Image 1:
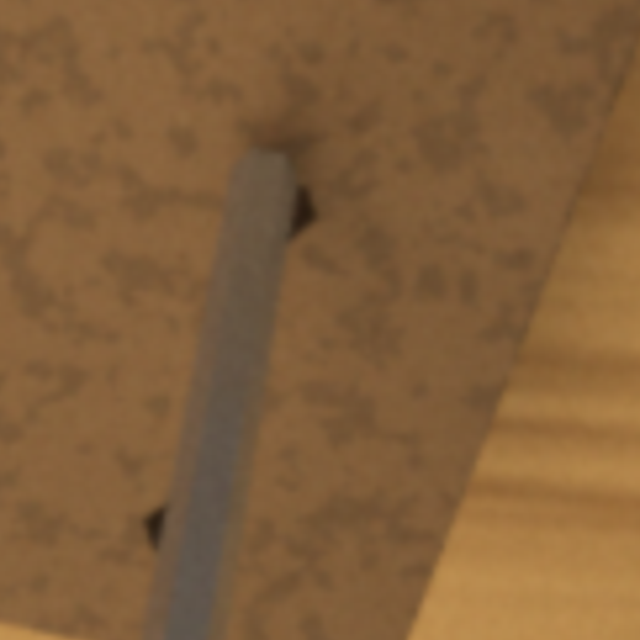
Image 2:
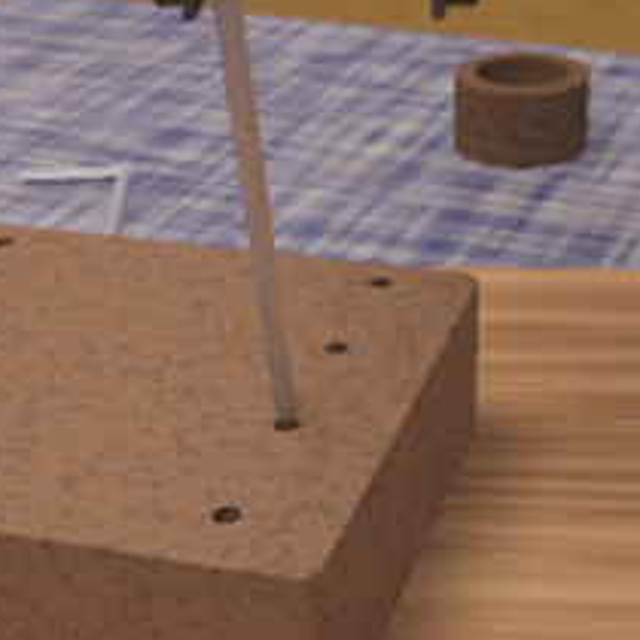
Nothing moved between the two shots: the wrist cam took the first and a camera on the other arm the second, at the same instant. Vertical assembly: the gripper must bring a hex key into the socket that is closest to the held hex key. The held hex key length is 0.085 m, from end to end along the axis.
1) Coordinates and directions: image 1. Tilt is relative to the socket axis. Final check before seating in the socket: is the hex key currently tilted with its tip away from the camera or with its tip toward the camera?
It is tilted with its tip 10° toward the camera.
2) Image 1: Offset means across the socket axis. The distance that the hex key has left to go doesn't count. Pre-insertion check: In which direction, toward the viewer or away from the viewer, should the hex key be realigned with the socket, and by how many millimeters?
Away from the viewer, 3.9 mm
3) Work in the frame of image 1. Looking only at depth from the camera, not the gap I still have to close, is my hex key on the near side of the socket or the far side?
It's on the near side.
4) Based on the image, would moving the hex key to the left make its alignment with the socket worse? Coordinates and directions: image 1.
Yes
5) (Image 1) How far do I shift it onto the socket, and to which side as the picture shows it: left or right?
1.2 mm to the right
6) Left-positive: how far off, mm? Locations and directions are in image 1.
1.2 mm
